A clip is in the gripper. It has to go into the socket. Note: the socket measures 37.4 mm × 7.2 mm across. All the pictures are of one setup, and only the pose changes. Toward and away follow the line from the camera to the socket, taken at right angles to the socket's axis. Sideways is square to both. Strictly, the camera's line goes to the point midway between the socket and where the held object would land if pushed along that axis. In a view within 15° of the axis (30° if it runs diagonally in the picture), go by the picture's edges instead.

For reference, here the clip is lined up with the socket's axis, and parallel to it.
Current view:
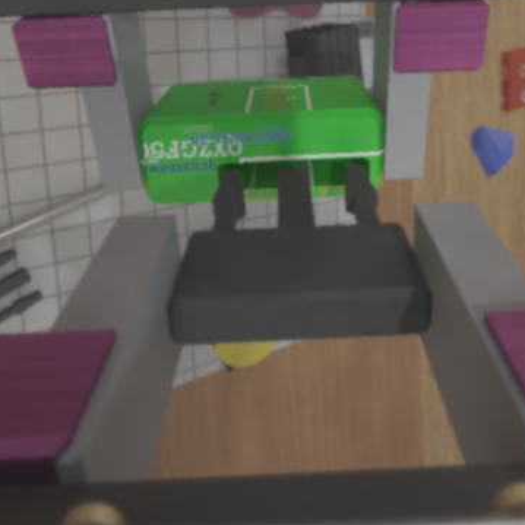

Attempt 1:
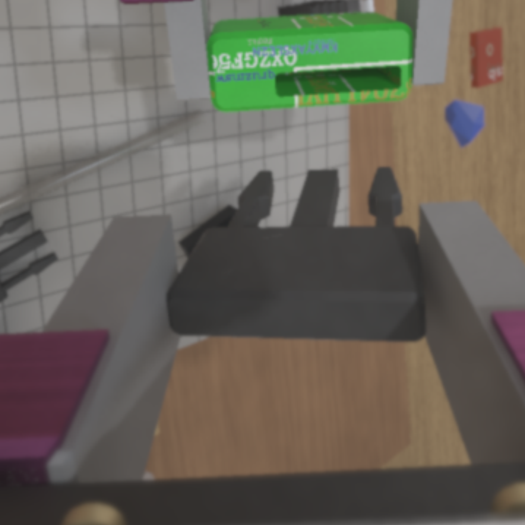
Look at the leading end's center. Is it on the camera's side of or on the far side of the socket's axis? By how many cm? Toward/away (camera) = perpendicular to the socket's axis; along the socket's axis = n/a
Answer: far side, 1.02 cm
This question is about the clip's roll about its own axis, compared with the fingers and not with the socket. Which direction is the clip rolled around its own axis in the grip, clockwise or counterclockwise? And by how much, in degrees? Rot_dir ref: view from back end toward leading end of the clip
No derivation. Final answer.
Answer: counterclockwise, 3.4°
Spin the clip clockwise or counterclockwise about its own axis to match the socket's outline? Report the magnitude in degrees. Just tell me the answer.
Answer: clockwise, 3.3°
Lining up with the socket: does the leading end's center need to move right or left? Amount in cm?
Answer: right, 1.60 cm
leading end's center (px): (324, 179)
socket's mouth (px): (339, 81)
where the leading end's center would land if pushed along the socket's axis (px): (307, 136)

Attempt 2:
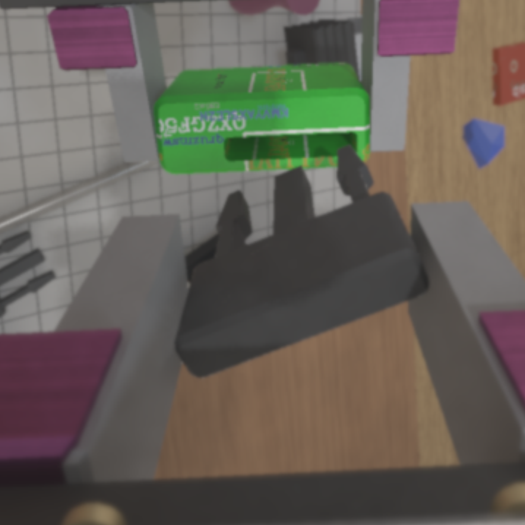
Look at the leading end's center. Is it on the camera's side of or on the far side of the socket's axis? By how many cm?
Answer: far side, 0.04 cm
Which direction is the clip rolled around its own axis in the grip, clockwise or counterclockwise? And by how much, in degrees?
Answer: counterclockwise, 21.0°
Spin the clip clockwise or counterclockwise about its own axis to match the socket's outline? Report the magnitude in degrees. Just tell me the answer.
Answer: clockwise, 21.0°
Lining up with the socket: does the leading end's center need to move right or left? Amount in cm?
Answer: left, 0.01 cm
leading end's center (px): (292, 179)
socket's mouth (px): (290, 146)
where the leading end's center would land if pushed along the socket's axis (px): (291, 147)

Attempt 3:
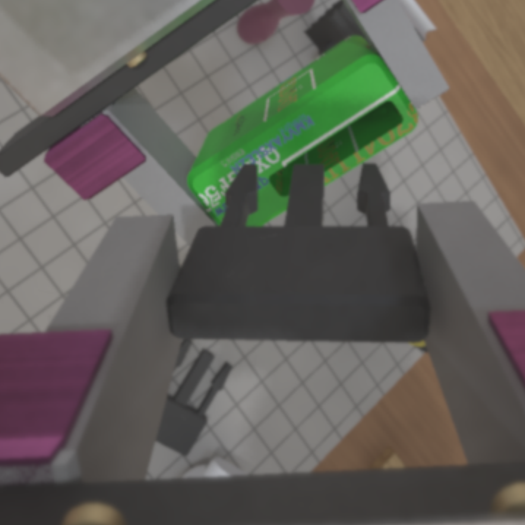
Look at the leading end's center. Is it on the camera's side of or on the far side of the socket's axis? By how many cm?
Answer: far side, 0.24 cm
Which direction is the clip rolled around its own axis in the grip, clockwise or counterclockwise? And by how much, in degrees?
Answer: counterclockwise, 0.1°
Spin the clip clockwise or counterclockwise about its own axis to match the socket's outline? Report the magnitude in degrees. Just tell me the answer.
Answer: counterclockwise, 32.2°
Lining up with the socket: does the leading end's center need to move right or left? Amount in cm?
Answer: right, 0.71 cm
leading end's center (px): (309, 174)
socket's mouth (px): (334, 150)
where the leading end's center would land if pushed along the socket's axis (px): (308, 162)

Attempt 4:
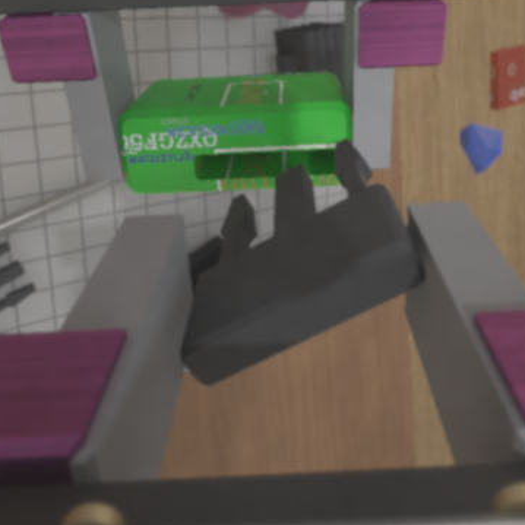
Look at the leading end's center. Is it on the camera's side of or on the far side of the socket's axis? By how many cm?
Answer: camera's side, 0.06 cm
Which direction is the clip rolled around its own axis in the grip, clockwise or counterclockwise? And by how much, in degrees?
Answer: counterclockwise, 27.5°
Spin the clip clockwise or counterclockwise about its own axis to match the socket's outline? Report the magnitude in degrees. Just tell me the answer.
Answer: clockwise, 27.5°
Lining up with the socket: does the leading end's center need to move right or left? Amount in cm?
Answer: left, 0.69 cm
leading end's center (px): (294, 178)
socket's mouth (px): (266, 164)
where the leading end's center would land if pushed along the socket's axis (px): (293, 162)

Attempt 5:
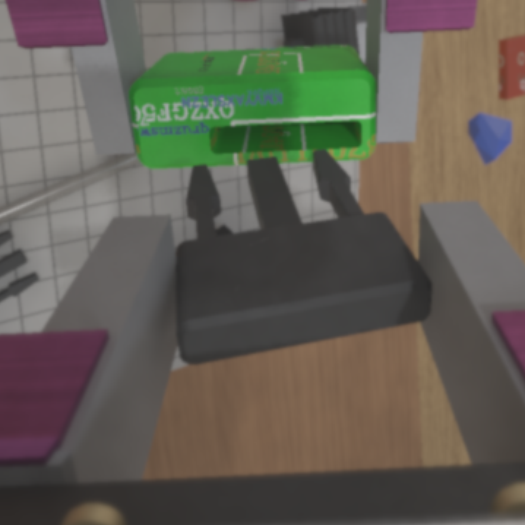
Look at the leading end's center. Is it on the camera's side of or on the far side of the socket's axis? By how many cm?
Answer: far side, 0.59 cm
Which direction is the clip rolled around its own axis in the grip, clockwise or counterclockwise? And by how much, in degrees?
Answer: clockwise, 0.5°
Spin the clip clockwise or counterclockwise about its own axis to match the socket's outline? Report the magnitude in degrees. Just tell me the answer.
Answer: 0.0°
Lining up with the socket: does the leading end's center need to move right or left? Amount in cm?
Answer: right, 0.55 cm
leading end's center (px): (261, 167)
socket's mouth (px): (285, 137)
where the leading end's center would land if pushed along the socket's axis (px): (262, 158)

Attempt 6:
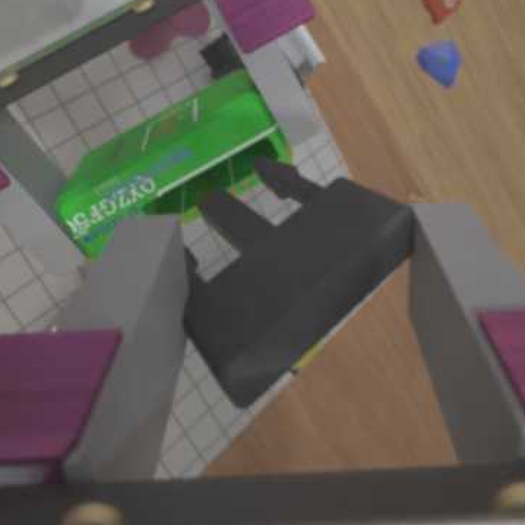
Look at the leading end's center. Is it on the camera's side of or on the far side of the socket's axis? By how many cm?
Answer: 0.00 cm
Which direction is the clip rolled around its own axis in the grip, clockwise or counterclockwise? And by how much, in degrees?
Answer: counterclockwise, 25.8°
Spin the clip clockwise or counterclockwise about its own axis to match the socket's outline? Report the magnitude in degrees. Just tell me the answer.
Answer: counterclockwise, 0.7°
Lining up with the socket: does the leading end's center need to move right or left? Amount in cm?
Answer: 0.00 cm
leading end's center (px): (212, 203)
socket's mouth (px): (211, 182)
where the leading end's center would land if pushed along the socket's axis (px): (211, 182)

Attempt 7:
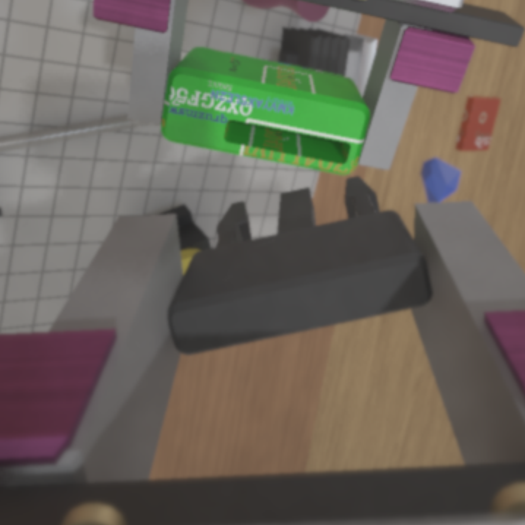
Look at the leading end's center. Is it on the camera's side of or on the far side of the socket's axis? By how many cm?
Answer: far side, 0.40 cm
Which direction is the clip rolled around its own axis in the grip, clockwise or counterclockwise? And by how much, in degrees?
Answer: counterclockwise, 10.4°
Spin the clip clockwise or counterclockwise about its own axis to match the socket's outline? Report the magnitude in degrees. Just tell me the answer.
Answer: clockwise, 24.9°
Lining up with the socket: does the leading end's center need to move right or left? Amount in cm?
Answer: left, 0.21 cm
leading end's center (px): (297, 200)
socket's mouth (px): (287, 142)
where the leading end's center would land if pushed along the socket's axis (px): (295, 154)
